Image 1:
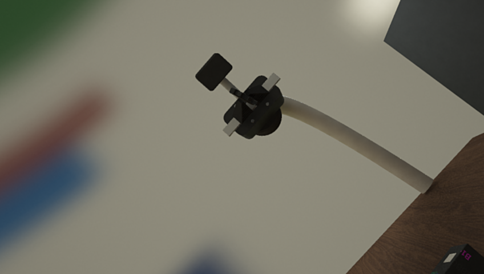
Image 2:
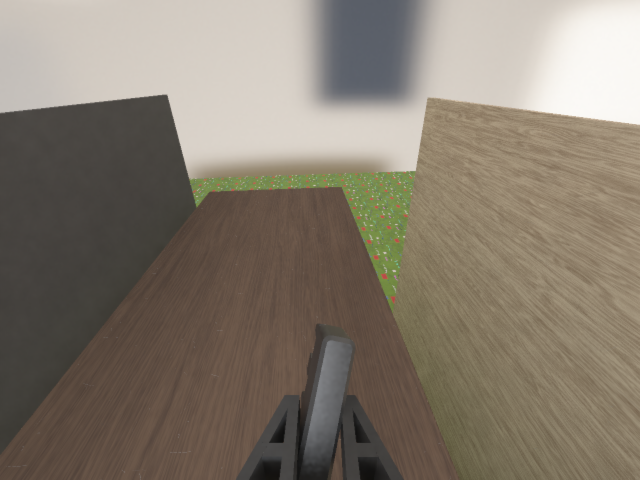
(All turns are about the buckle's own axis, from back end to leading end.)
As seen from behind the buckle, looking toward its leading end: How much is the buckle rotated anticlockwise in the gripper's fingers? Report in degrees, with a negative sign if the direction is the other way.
-12

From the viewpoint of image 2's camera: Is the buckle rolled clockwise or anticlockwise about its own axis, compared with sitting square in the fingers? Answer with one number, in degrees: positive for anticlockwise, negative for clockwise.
-12

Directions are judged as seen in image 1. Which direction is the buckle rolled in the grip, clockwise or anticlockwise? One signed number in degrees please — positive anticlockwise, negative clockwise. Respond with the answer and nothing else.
12
